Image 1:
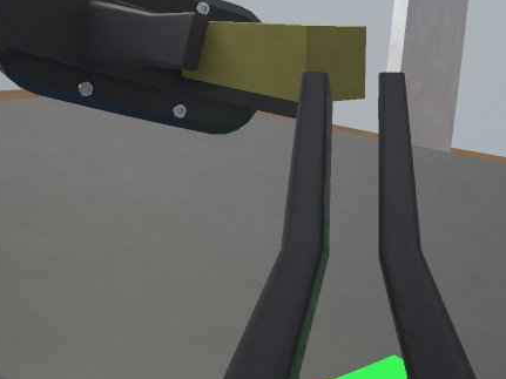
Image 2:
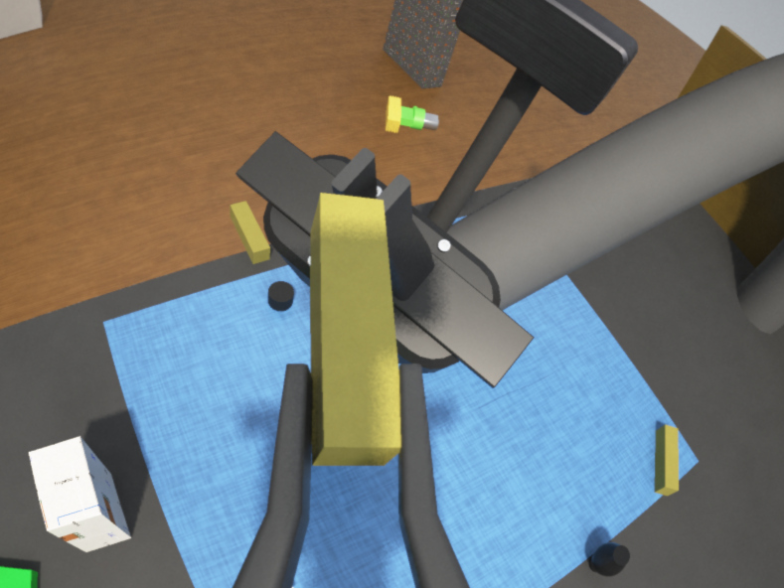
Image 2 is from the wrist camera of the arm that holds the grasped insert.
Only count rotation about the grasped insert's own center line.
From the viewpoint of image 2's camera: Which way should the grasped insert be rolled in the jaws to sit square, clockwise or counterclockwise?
Counterclockwise

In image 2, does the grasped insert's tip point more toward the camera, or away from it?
Away
